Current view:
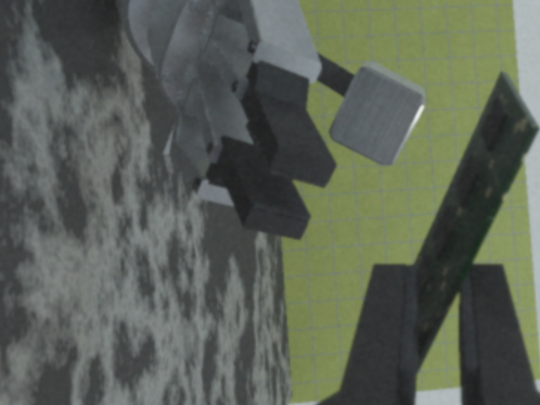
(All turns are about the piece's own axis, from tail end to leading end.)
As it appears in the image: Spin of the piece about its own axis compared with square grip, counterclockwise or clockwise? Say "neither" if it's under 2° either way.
Clockwise

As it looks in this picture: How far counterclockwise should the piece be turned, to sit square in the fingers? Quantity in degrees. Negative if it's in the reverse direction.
22

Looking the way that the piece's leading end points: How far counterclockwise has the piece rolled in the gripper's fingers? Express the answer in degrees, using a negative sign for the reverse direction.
-22
